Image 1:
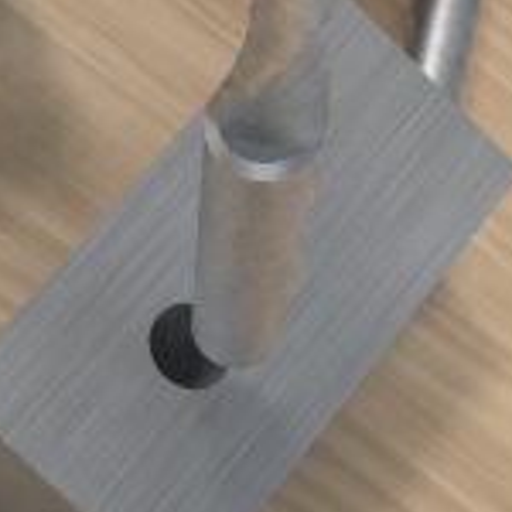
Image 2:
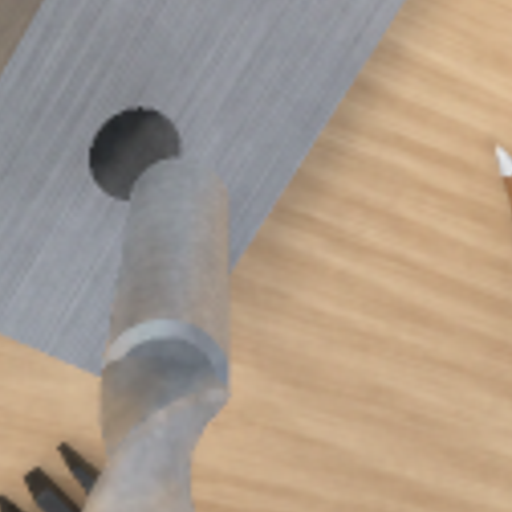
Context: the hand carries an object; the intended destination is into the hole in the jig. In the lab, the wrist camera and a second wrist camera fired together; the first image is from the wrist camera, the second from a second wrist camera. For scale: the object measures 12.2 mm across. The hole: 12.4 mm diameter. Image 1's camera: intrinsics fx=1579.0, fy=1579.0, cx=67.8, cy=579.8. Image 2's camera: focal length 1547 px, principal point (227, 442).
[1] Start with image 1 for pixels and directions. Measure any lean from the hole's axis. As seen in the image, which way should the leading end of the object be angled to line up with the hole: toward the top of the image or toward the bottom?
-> top
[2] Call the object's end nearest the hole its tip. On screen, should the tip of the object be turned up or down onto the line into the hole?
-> up
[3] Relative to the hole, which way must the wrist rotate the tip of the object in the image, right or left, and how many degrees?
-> Left, 21 degrees
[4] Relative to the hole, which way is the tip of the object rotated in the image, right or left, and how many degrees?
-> Right, 21 degrees
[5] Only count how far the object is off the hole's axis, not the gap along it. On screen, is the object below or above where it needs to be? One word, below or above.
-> below
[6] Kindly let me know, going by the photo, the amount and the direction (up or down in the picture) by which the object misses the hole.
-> Down, 2 mm
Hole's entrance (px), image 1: (191, 346)
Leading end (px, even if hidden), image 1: (238, 329)
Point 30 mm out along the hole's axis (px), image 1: (288, 269)
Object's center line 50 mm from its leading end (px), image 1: (266, 116)
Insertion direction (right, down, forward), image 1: [-0.32, 0.17, 0.93]
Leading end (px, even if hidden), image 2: (179, 203)
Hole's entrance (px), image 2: (135, 154)
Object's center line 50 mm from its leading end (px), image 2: (165, 387)
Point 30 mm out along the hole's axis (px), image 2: (221, 250)
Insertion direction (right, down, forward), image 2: [-0.37, -0.50, 0.78]
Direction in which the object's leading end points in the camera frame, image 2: [0.00, -0.48, 0.88]
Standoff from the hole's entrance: 13 mm
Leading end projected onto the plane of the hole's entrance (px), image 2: (145, 164)
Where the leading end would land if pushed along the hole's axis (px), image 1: (199, 358)
